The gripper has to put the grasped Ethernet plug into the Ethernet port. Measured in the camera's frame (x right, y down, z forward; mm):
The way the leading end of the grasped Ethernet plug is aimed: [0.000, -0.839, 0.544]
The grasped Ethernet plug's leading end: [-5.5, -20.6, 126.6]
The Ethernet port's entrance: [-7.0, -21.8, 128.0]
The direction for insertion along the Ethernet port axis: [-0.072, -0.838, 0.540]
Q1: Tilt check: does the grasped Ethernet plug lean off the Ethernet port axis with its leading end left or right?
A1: right

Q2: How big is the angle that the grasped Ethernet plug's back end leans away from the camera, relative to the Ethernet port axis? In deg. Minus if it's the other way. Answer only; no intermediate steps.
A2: 0

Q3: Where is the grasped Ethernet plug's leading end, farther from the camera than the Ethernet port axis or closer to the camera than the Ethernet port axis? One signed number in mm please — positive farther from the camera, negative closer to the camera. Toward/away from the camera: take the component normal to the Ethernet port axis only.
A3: -0.5

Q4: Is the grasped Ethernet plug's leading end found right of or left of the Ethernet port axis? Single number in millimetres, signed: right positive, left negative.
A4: 1.3
